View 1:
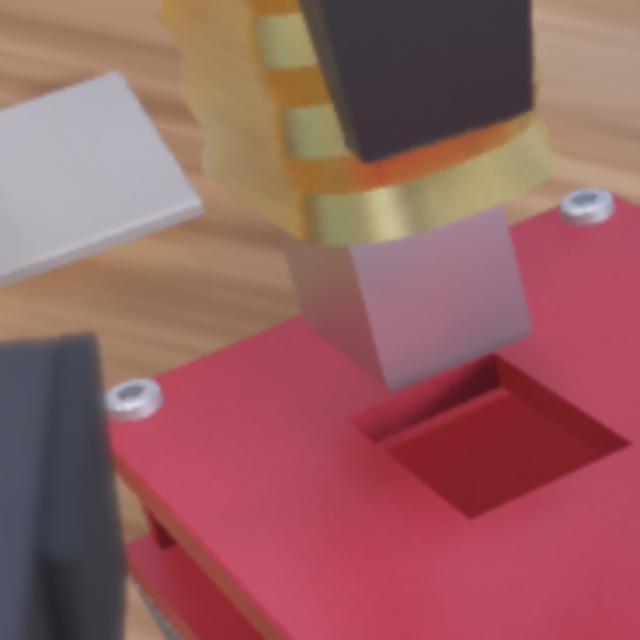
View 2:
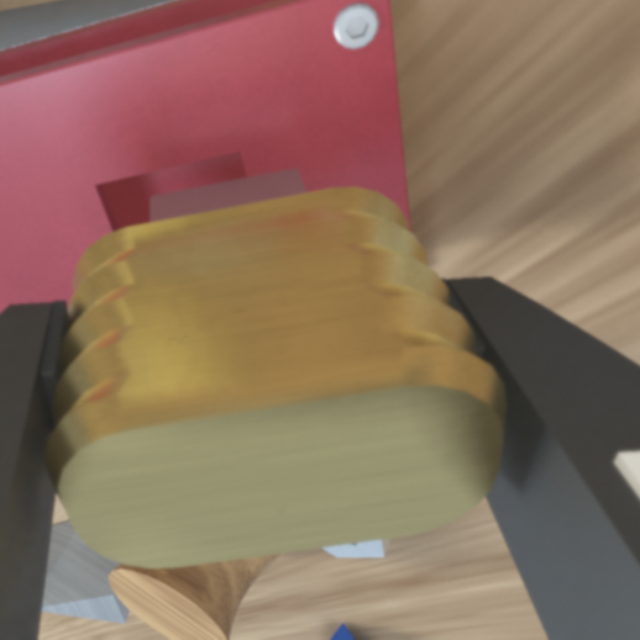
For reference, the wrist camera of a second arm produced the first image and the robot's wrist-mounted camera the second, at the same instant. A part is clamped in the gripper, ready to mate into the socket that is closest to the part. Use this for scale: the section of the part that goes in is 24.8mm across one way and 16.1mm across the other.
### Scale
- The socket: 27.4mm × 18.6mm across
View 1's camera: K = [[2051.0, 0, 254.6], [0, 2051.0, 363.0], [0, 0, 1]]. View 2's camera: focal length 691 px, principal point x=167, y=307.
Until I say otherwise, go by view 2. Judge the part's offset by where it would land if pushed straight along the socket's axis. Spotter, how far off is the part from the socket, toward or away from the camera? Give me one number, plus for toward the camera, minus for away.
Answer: +4 mm

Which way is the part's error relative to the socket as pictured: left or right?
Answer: Right

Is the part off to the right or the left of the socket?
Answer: It's off to the right.

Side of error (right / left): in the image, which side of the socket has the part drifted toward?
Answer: Right

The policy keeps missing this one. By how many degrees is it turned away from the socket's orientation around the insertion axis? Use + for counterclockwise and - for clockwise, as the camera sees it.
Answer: -4.3°

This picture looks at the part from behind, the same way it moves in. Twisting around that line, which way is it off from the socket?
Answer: Clockwise.

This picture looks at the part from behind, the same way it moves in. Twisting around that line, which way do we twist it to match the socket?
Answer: Counterclockwise.

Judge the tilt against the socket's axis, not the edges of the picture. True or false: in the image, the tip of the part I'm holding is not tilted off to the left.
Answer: False

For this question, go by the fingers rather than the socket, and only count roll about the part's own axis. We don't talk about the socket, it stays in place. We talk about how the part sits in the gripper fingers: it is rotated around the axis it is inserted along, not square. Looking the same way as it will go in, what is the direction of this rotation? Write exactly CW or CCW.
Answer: CCW

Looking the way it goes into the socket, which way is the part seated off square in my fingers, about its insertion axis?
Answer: Counterclockwise
